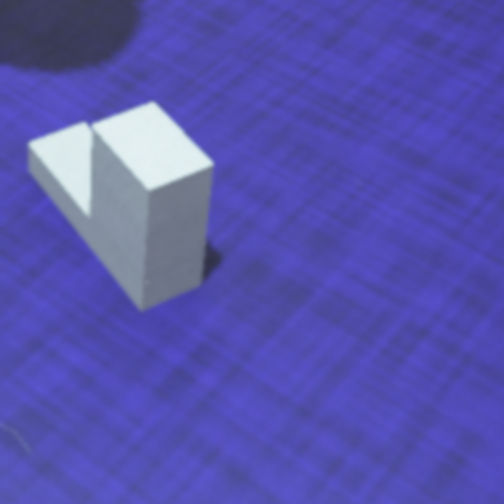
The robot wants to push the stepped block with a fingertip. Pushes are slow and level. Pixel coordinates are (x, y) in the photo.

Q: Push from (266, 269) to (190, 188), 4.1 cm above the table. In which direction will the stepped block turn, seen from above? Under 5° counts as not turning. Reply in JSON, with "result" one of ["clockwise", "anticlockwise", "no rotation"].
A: {"result": "anticlockwise"}
